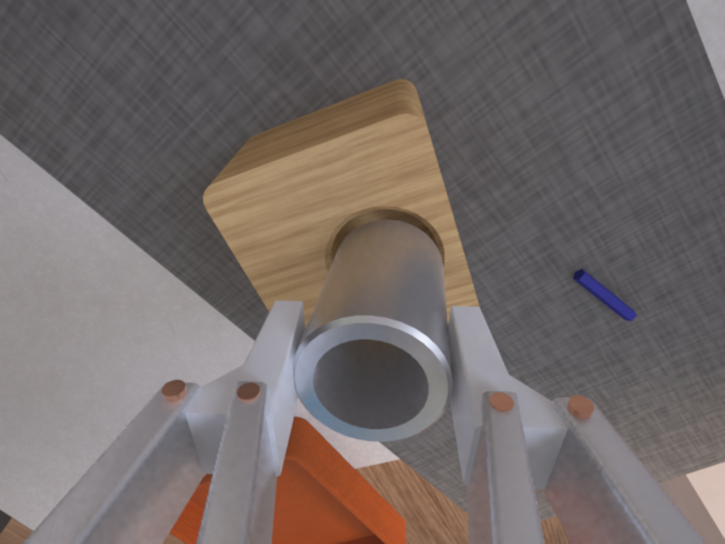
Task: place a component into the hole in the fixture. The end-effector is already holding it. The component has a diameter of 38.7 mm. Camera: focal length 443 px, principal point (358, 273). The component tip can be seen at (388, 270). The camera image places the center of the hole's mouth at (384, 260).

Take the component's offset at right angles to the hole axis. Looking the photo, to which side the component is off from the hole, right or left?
Right
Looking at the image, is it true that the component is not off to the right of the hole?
No
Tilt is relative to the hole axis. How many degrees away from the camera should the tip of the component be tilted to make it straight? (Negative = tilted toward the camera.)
-5.9°
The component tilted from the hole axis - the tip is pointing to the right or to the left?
Right
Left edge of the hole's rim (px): (330, 261)
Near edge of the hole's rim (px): (384, 211)
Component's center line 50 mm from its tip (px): (374, 359)
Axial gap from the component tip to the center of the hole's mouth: 5 mm
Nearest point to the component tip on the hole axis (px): (384, 267)
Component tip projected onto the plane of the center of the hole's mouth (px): (388, 263)
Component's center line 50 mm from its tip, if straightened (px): (388, 374)
